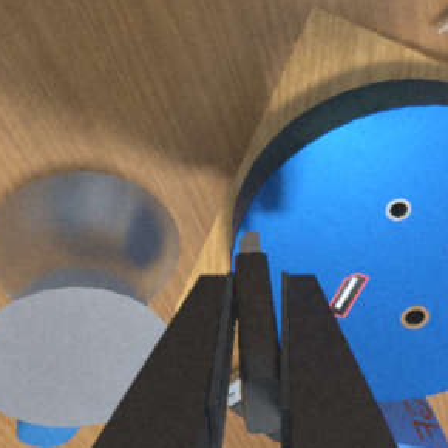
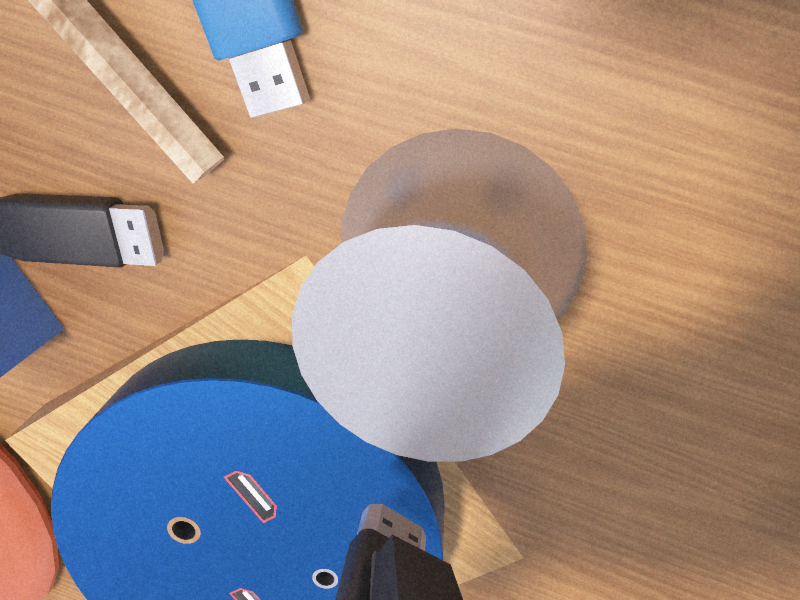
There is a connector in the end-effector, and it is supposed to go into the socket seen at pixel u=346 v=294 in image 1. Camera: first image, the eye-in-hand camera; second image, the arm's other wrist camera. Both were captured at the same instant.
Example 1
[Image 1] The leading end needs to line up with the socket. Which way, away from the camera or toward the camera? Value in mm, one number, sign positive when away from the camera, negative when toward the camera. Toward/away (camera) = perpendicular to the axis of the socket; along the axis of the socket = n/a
28
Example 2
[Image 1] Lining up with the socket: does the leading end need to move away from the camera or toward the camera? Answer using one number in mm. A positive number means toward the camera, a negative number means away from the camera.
-28
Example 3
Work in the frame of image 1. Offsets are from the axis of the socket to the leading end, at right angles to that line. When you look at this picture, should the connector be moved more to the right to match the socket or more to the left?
right
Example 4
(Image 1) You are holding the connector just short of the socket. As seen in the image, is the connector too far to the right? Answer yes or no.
No
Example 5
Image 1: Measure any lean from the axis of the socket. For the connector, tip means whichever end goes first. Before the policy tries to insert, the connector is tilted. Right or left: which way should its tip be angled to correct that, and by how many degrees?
Right, 2 degrees
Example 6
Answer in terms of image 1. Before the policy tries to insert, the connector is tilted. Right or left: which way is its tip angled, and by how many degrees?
Left, 2 degrees
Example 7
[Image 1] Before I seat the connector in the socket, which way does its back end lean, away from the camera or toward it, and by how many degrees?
Away from the camera, by 2 degrees.
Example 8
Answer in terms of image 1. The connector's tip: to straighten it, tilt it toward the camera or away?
Away, by 2°.
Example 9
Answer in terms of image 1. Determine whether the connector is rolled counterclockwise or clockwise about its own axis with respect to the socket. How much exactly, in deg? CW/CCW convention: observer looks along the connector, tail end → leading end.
counterclockwise, 24°
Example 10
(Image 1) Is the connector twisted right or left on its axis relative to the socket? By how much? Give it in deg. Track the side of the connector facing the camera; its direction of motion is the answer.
left, 24°
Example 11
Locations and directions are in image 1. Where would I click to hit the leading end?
(249, 256)
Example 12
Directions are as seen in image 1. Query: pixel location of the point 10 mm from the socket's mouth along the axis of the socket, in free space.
(352, 319)
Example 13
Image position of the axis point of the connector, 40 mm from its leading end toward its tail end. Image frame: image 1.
(261, 393)
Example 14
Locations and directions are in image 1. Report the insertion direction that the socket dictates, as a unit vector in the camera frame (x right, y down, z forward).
[-0.06, -0.47, 0.88]
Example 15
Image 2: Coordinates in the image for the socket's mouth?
(253, 495)
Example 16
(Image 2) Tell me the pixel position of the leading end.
(397, 521)
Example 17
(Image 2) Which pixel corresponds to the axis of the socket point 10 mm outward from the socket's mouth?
(240, 525)
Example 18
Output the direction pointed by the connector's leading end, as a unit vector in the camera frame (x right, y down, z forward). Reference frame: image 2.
[0.12, -0.41, 0.90]
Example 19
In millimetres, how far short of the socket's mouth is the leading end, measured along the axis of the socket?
16 mm
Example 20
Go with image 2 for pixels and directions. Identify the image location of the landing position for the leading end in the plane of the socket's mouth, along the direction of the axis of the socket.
(402, 473)
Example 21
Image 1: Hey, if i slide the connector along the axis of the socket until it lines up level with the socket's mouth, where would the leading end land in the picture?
(248, 221)
